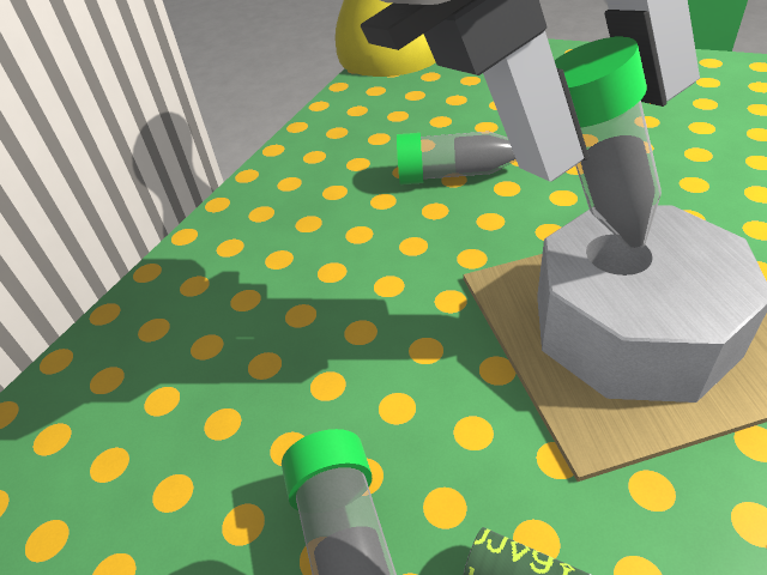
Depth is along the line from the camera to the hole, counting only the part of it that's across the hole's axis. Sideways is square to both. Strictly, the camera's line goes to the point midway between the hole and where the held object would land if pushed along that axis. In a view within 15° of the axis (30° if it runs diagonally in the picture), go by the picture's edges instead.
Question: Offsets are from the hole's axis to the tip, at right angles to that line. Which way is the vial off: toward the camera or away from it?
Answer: Toward the camera, 5 mm.
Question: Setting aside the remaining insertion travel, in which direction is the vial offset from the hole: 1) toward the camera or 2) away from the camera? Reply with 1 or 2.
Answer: 1
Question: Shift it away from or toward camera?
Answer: Away
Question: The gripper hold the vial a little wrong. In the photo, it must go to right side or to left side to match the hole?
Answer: Left side
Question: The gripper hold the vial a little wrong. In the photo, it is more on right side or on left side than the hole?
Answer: Right side
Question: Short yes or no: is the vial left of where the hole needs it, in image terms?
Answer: No
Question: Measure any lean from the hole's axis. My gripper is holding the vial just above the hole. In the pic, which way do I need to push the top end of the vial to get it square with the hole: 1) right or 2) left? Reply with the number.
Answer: 1
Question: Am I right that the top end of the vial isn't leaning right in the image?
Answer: Yes
